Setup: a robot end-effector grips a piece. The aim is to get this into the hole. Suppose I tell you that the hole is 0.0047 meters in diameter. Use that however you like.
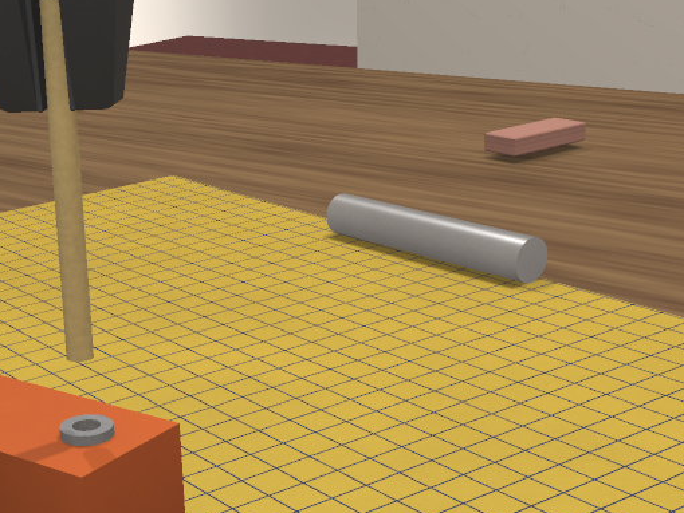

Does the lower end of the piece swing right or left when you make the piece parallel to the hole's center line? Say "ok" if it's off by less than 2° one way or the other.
ok
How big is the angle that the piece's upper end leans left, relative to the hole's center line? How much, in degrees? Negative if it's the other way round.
-1
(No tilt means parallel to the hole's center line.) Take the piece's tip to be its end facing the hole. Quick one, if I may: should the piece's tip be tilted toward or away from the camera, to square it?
Away
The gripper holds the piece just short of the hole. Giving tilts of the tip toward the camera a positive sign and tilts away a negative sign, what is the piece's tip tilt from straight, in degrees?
+5°
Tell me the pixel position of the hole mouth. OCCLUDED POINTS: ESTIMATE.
[86, 425]
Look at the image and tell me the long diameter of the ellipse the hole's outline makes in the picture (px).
29 px
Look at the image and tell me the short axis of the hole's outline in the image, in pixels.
11 px
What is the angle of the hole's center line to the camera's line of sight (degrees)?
67°
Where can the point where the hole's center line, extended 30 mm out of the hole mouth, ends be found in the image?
[71, 249]
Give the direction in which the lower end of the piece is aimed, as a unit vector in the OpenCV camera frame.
[0.06, 0.97, 0.25]
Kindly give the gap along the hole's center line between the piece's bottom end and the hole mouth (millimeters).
11.8 mm
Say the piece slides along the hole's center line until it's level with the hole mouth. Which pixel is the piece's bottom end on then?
[86, 425]
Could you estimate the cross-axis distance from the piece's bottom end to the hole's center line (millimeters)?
0.1 mm
